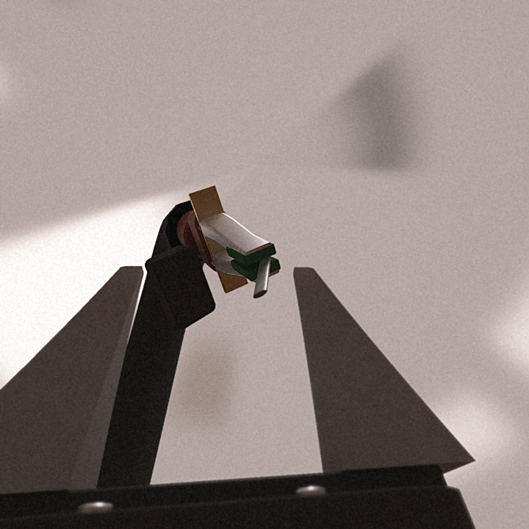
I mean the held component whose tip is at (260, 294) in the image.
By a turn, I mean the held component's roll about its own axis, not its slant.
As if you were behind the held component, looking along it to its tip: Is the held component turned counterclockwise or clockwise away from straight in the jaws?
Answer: Clockwise
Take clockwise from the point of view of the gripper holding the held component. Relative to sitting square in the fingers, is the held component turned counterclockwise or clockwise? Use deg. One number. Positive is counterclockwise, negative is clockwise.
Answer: -15.4
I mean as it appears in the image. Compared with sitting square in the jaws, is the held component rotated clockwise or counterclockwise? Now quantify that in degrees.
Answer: Counterclockwise, 15.4°
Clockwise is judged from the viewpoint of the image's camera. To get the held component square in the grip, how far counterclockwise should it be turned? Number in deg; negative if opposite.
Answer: -15.4
